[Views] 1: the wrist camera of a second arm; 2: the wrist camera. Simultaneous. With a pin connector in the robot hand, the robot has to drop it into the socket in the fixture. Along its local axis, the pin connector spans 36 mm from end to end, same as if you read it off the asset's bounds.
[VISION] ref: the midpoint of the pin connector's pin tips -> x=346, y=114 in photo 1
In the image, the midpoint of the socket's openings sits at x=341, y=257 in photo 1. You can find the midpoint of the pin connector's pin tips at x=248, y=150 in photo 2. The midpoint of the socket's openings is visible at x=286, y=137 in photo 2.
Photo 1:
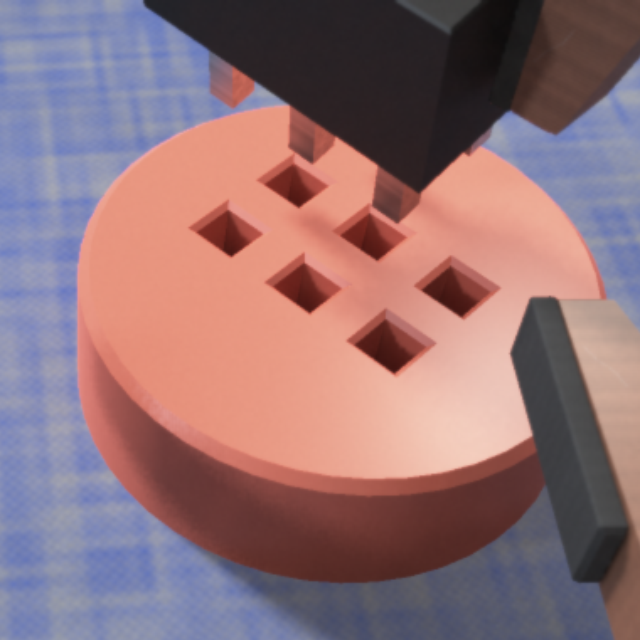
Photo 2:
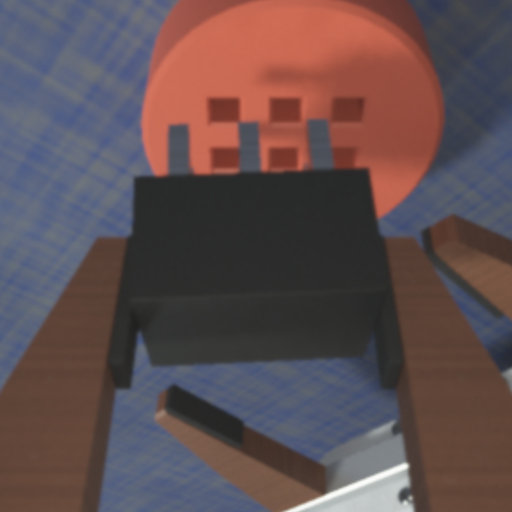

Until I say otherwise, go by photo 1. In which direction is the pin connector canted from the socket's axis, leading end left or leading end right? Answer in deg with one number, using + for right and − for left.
4

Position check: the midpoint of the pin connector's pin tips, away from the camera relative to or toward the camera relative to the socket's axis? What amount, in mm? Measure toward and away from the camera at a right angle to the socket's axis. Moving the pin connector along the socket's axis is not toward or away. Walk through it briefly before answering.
Photo 1: leading end at x=346, y=114, socket at x=341, y=257
Photo 2: leading end at x=248, y=150, socket at x=286, y=137
Let g be the gap along the axis, d the offset away from photo 1's camera, and s the offset to the right in photo 1
s ≈ -2.9 mm
In photo 1 it looks 15.8 mm out along the axis: 0.71 g + 0.71 d + 0.01 s = 15.8
In photo 2 it looks 2.0 mm out along the axis: 0.61 g - 0.7 d - 0.36 s = 2.0
Solving: g = 12.6 mm, d = 9.7 mm
Final answer: Away, 9.7 mm

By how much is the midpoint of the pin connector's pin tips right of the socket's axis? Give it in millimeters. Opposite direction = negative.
-2.9

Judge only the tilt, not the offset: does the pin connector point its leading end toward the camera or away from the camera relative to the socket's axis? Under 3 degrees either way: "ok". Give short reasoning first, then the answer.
If it were straight, the pin connector would be seen about 51° from end-on
It's seen about 39° from end-on
Its tail end leans 51 - 39 = 12° toward the camera, so its leading end points away from the camera
Final answer: Away

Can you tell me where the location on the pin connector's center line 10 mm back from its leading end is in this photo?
x=353, y=53

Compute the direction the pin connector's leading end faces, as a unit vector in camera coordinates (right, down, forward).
[0.10, 0.45, 0.88]

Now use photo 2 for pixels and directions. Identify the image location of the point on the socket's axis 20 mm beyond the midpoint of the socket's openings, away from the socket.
x=289, y=205

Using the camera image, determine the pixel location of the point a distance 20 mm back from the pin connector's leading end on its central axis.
x=253, y=243

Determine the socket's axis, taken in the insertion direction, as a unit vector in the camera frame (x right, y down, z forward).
[0.00, -0.77, 0.64]

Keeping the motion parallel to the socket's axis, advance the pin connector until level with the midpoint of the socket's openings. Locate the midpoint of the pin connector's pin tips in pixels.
x=248, y=109

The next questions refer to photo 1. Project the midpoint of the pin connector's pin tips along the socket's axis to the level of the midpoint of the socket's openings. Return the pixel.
x=329, y=197

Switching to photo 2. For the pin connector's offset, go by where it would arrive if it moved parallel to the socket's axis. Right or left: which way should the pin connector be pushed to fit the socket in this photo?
It should be pushed to the right.

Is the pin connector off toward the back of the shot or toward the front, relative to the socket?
Toward the front

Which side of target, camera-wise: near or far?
Near.

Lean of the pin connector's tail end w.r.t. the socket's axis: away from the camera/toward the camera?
Away

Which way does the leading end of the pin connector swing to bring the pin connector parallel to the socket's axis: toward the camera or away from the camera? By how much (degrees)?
Away, 12 degrees
